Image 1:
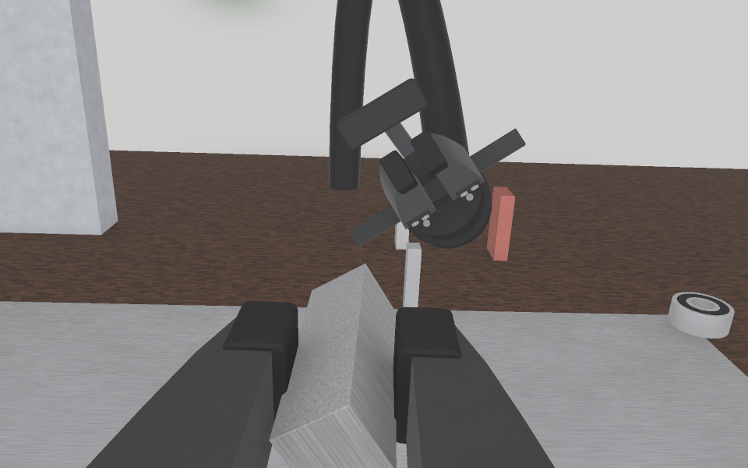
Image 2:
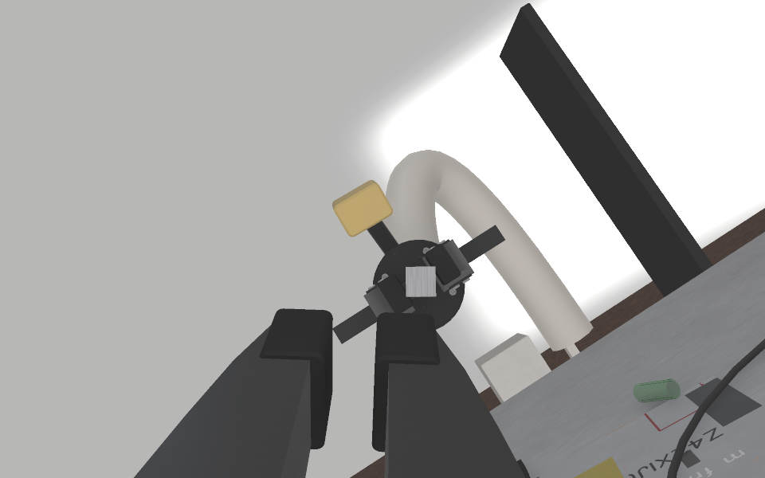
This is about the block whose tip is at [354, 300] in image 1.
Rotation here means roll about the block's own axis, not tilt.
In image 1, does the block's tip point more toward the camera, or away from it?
Away

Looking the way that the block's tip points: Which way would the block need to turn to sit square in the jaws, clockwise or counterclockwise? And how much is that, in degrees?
Clockwise, 32°

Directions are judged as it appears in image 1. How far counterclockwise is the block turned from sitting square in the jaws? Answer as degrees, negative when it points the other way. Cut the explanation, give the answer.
32

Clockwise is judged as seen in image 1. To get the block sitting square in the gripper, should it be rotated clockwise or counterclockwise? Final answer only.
Clockwise
